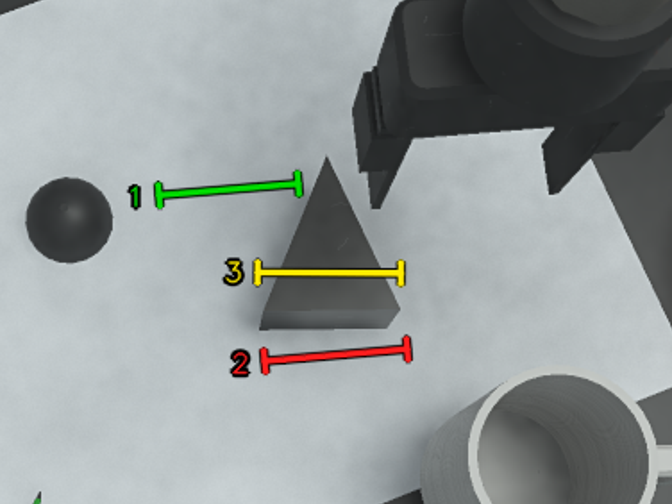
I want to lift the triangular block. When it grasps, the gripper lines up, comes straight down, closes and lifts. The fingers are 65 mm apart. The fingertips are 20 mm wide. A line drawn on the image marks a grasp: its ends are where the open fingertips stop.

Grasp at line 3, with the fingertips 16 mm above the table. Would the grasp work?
Yes
